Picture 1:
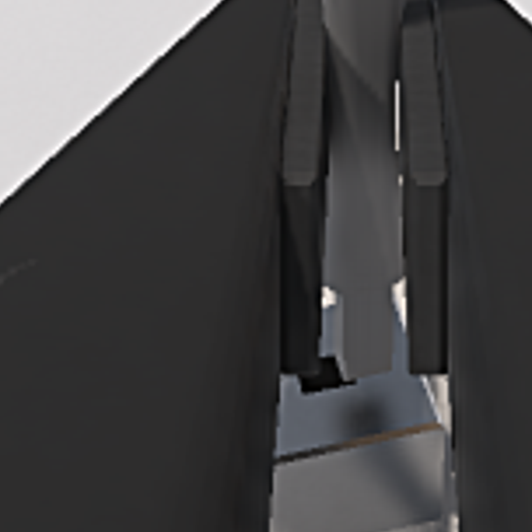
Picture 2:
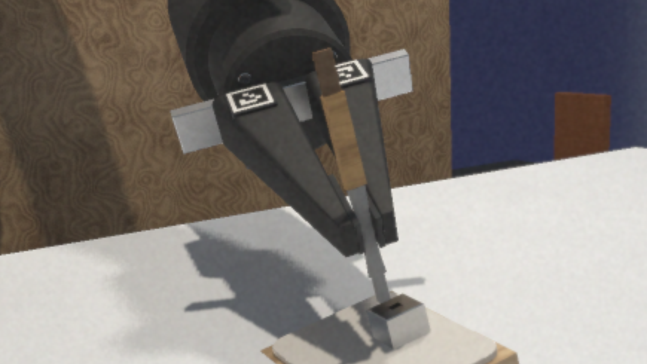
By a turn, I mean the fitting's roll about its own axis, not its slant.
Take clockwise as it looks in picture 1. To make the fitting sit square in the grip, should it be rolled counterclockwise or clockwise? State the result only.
Clockwise

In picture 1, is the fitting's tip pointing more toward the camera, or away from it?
Away

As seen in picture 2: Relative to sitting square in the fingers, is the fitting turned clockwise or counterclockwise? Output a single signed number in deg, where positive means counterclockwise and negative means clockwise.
+16.0
